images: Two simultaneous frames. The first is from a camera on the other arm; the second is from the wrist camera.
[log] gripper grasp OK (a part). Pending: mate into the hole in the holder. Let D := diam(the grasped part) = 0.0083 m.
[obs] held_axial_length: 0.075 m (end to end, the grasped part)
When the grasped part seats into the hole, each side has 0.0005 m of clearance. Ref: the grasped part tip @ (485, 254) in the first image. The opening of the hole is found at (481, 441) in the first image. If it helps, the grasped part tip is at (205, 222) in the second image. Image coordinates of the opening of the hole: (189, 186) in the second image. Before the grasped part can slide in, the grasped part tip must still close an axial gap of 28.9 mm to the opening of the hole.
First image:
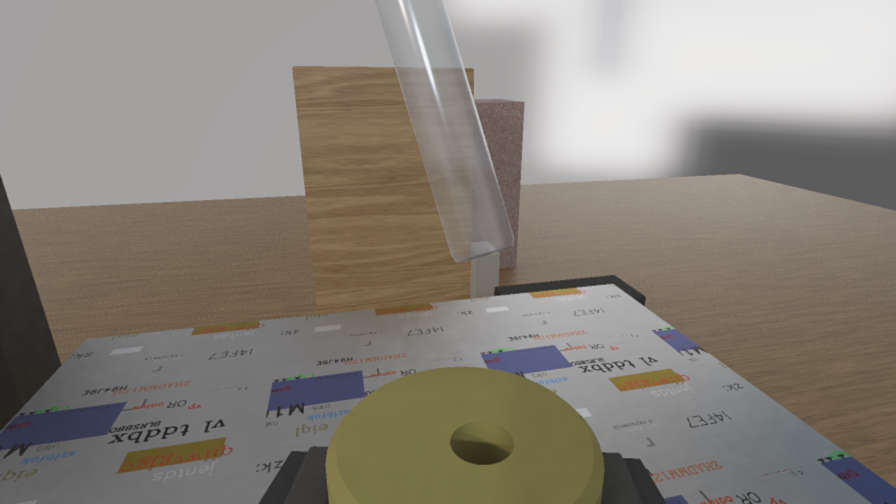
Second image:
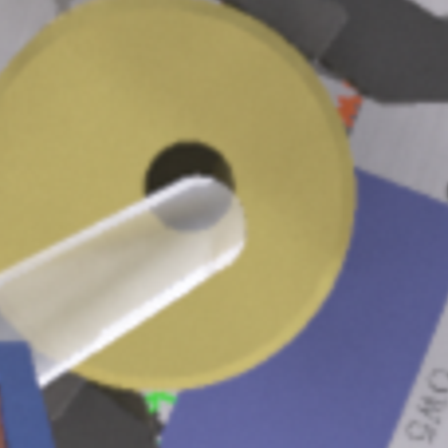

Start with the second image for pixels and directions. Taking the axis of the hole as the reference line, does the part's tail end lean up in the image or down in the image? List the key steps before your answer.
Tip at (205, 222)
30 mm back along its center line: (70, 300)
If it were straight, that would be at (227, 269)
The difference has a component of 38.6 px down in the image
At about 13.48 px/mm, that's 38.6 / 13.48 = 2.9 mm
Its tail end leans asin(2.9 / 30) = 6° that way, so its tip points up in the image
So: Down
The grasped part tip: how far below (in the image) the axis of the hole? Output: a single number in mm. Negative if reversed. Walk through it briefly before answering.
Tip at (205, 222), hole at (189, 186)
Gap along the axis ≈ 28.9 mm
Pushed straight in, it lands at (189, 189)
Its miss has a component of 2.8 px down in the image
Scale that way ≈ 9.92 px/mm
Offset = 2.8 / 9.92 = 0.3 mm
So: 0.3
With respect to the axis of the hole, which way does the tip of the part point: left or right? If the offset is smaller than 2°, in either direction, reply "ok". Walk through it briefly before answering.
Tip at (205, 222)
30 mm back along its center line: (70, 300)
If it were straight, that would be at (227, 269)
The difference has a component of 155.1 px left
At about 13.46 px/mm, that's 155.1 / 13.46 = 11.5 mm
Its tail end leans asin(11.5 / 30) = 23° that way, so its tip points right
So: Right
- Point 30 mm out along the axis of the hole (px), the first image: (486, 245)
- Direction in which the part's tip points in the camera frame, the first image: [0.29, 0.96, 0.03]
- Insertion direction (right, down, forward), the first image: [0.00, 0.95, 0.31]
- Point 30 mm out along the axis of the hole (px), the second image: (205, 220)
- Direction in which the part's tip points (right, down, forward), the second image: [0.48, -0.26, 0.84]
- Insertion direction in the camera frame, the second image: [0.10, -0.19, 0.98]
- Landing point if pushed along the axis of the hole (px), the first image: (480, 442)
